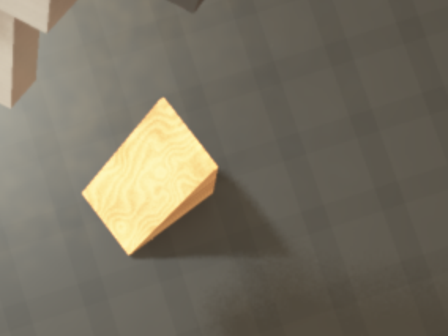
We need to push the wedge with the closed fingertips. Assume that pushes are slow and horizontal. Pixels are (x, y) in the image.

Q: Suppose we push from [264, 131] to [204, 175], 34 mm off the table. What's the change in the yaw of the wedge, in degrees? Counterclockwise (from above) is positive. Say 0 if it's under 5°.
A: -17
